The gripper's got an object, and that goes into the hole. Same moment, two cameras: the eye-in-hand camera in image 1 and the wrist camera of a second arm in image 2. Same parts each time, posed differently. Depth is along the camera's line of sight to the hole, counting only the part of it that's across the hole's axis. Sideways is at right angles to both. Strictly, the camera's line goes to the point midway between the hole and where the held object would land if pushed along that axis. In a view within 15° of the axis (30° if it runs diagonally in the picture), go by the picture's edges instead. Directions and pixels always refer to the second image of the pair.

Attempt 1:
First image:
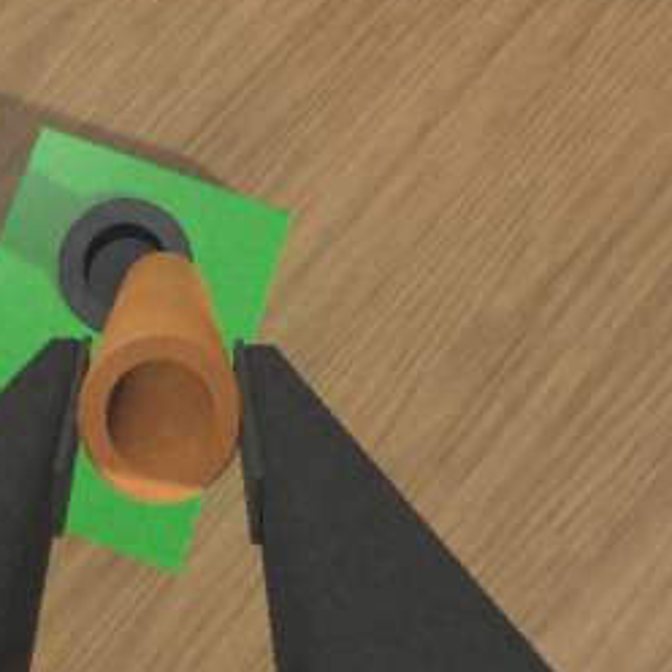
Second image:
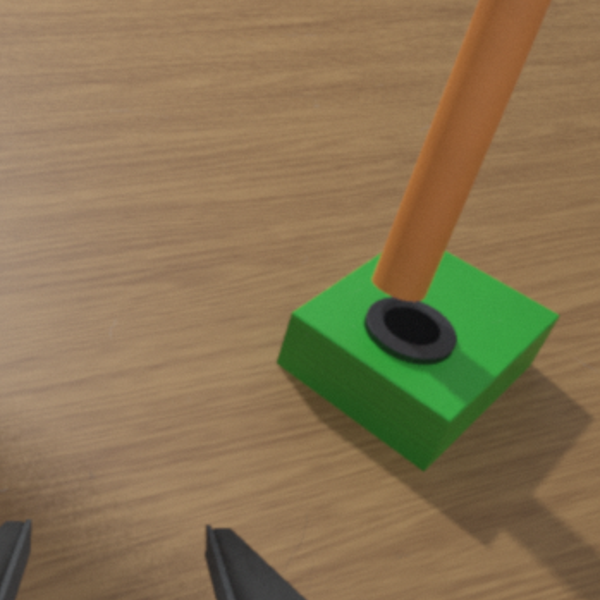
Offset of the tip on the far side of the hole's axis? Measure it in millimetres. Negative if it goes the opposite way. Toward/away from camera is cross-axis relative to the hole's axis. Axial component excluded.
6.9
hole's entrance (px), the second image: (411, 325)

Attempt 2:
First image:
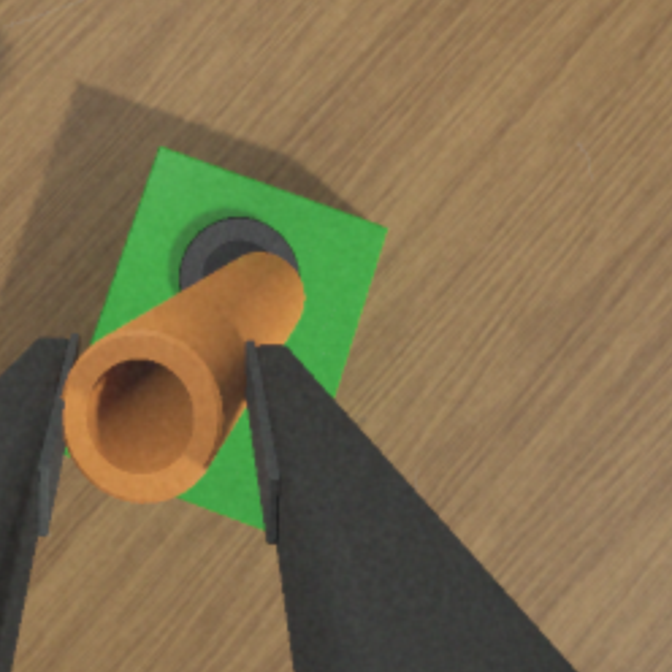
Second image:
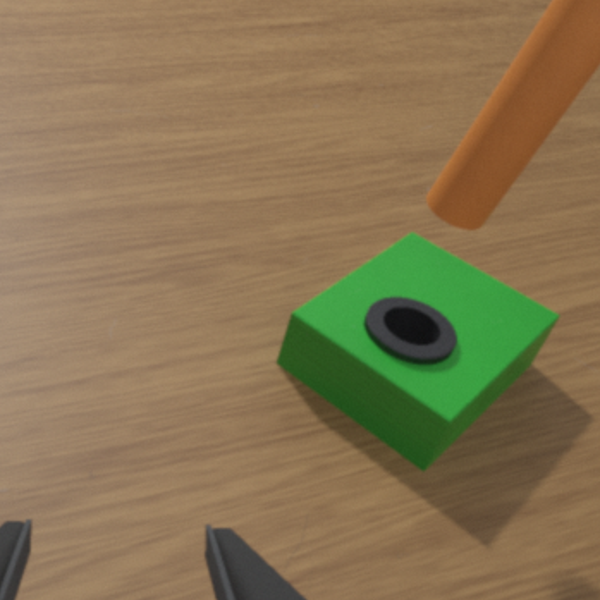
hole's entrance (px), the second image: (411, 325)

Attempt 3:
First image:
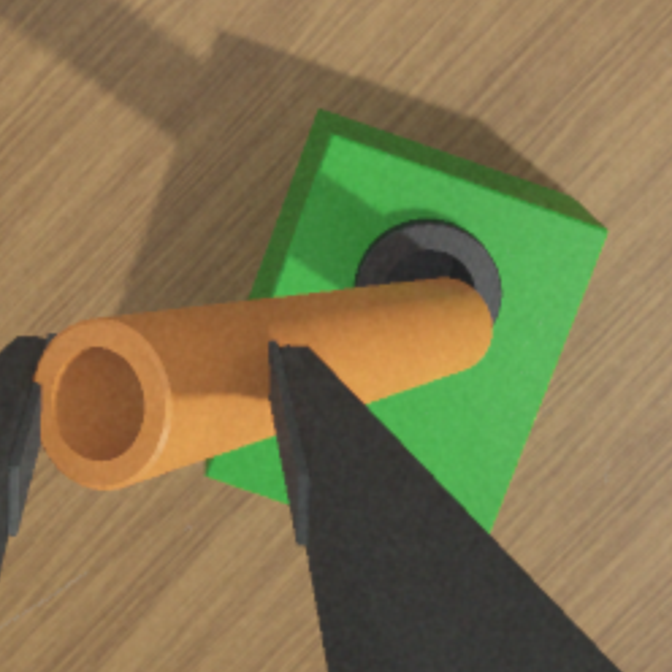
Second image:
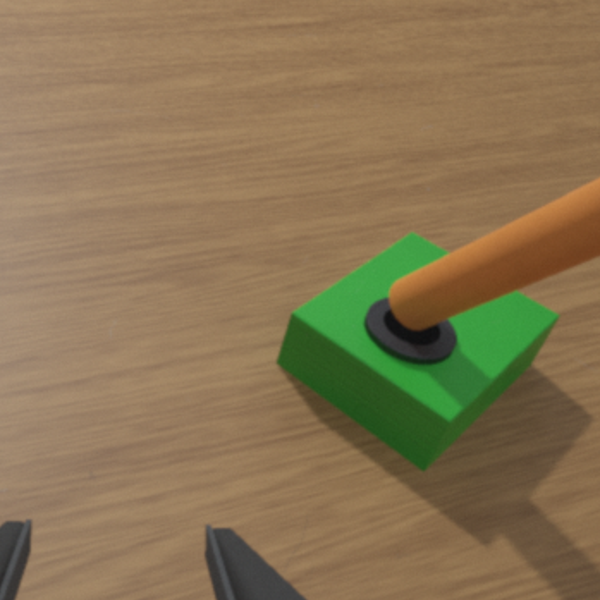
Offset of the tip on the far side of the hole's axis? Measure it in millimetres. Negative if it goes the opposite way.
4.1
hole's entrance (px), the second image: (411, 325)

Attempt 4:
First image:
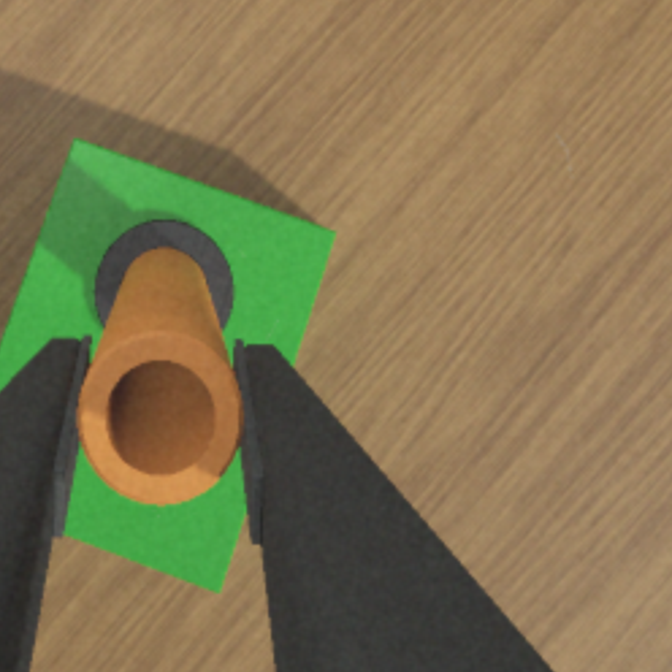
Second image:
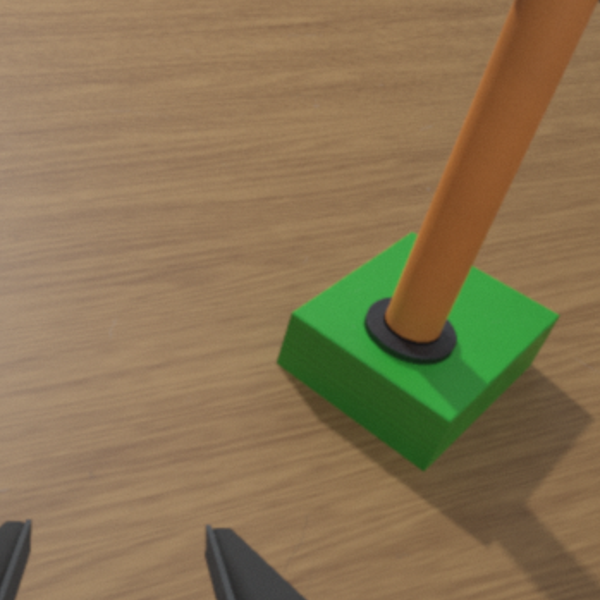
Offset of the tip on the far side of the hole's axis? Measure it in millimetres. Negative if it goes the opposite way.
-0.1
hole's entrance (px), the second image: (411, 325)

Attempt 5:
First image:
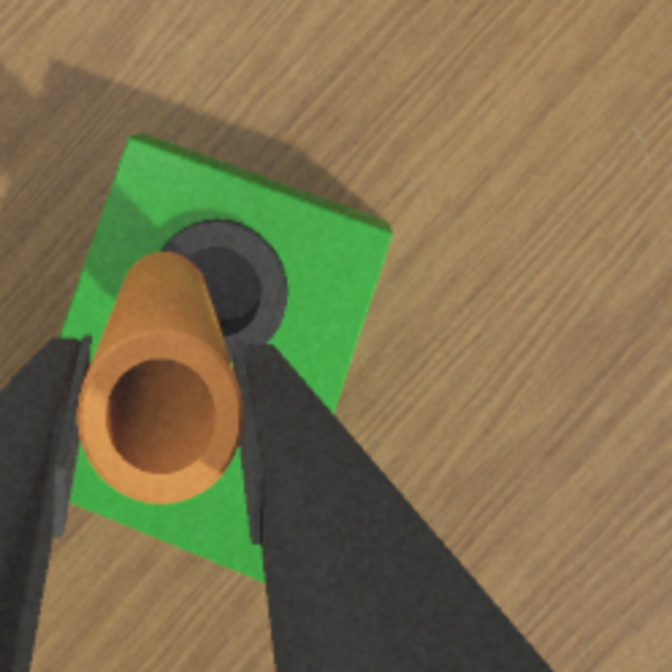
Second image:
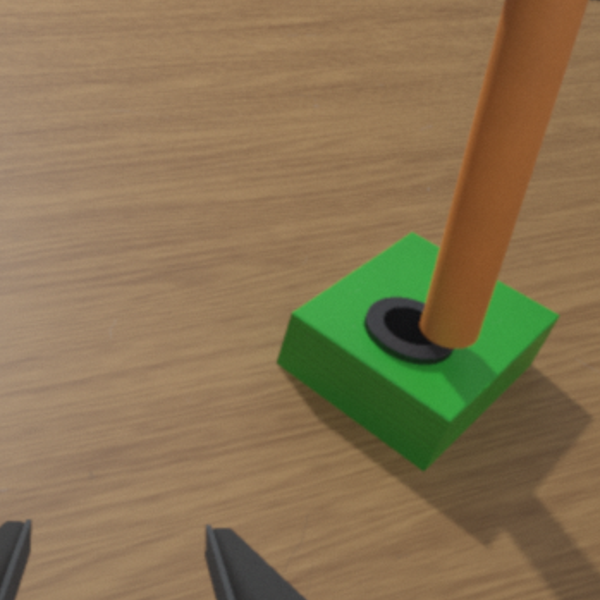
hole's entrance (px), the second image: (411, 325)

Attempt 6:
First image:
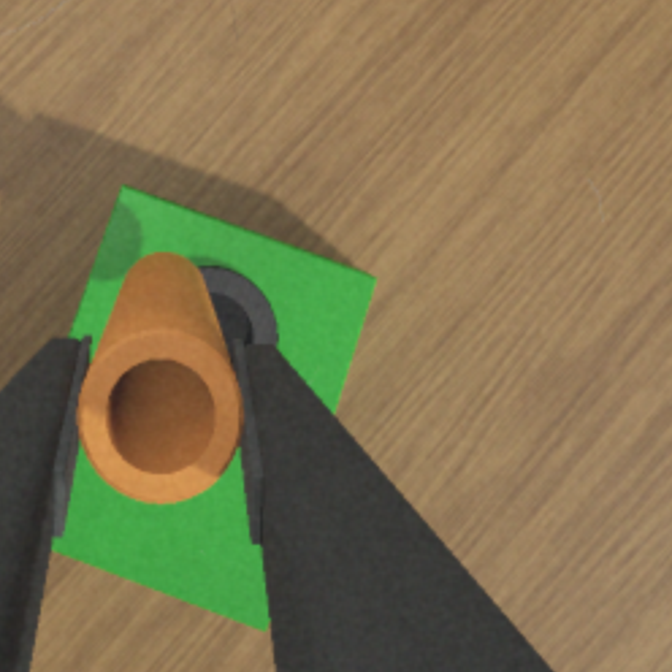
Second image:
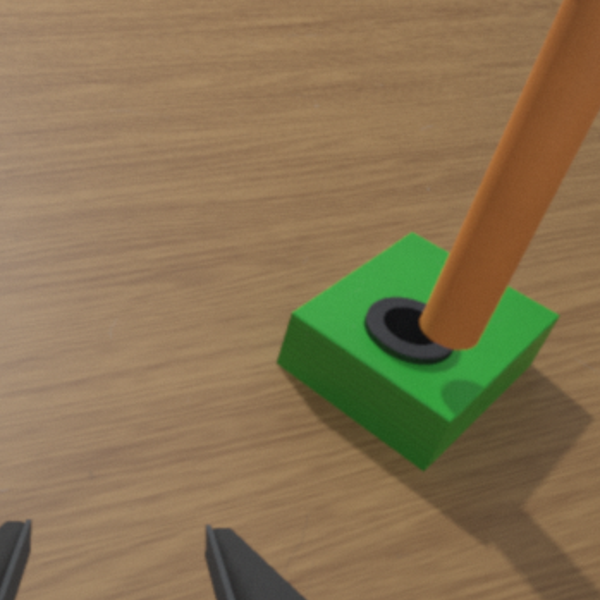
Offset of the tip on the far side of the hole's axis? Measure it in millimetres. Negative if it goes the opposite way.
-9.0
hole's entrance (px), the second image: (411, 325)
